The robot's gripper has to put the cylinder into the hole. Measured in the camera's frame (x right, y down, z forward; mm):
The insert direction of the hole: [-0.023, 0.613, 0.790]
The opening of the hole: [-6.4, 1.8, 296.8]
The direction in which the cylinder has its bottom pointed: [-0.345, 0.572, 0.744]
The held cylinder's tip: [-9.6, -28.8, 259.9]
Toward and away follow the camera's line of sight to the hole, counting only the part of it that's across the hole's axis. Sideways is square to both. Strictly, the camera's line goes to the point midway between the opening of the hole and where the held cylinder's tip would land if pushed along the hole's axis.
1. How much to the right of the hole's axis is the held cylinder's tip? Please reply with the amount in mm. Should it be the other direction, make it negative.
-4.2
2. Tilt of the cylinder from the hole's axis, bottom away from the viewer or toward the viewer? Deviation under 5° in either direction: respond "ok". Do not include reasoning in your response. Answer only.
ok
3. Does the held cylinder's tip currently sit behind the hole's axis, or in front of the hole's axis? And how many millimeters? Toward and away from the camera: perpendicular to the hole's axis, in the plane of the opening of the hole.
1.6 mm behind
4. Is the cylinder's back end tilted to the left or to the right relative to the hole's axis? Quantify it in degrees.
19° right
